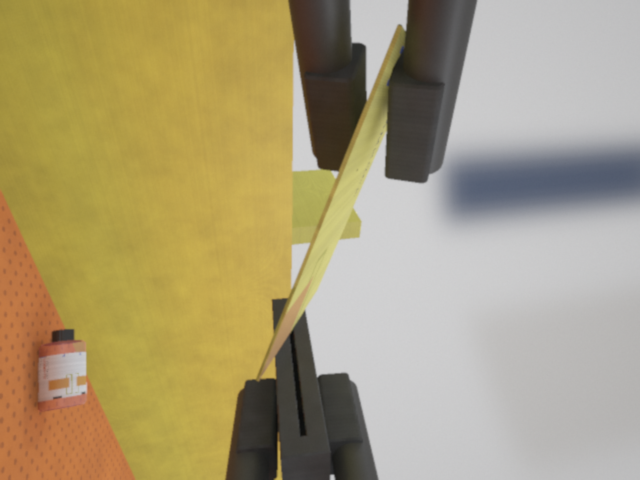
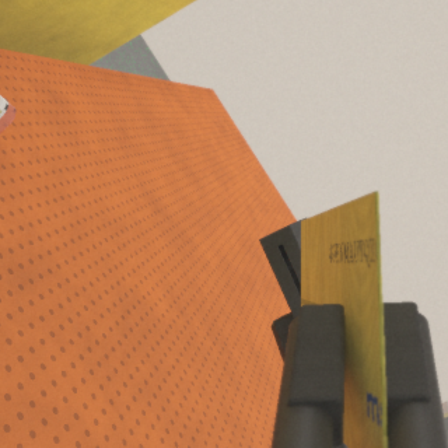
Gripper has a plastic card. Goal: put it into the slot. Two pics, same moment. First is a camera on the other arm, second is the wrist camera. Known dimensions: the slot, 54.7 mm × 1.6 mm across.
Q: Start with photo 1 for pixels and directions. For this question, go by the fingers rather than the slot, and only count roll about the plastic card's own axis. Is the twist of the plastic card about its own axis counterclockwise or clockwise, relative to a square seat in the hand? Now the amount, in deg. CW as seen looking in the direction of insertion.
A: counterclockwise, 1 deg

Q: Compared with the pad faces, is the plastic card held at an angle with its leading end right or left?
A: left

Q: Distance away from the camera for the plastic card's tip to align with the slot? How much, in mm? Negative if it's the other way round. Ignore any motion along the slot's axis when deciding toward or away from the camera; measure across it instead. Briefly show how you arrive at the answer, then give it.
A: Photo 1: leading end at (292, 326), slot at (294, 357)
Photo 2: leading end at (301, 303), slot at (313, 318)
Let g be the gap along the axis, d the offset away from photo 1's camera, and s the offset to the right in photo 1
s ≈ -0.2 mm
In photo 1 it looks 9.4 mm out along the axis: 0.73 g + 0.68 d = 9.4
In photo 2 it looks -5.9 mm across the axis (right is positive): -0.81 d + 0.58 s = -5.9
Solving: g = 6.2 mm, d = 7.1 mm
Final answer: -7.1

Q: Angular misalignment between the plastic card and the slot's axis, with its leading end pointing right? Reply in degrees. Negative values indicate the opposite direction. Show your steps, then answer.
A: Leading end at (292, 326)
50 mm back along its center line: (352, 184)
If it were straight, that would be at (284, 174)
The difference has a component of 67.4 px right
At about 3.77 px/mm, that's 67.4 / 3.77 = 17.9 mm
Its tail end leans asin(17.9 / 50) = 21° that way, so its leading end points left
Final answer: -21

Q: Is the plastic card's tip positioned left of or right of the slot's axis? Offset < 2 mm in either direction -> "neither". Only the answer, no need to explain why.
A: neither

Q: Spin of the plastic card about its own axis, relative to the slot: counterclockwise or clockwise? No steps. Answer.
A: clockwise

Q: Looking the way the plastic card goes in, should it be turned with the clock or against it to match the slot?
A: Against it
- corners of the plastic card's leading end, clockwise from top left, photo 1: (314, 291), (316, 292), (260, 378), (257, 376)
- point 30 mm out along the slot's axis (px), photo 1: (290, 274)
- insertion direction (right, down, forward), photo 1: [0.01, 0.89, 0.45]
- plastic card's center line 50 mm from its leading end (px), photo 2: (337, 315)
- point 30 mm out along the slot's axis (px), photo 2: (298, 344)
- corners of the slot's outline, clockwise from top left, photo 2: (278, 248), (283, 246), (348, 391), (344, 393)
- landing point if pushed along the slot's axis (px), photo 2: (304, 299)
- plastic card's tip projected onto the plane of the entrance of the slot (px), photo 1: (292, 342)

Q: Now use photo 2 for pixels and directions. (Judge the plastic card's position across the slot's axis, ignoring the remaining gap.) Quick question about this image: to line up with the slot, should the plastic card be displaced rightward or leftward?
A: It should be displaced rightward.

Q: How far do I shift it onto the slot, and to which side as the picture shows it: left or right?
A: 3.0 mm to the right
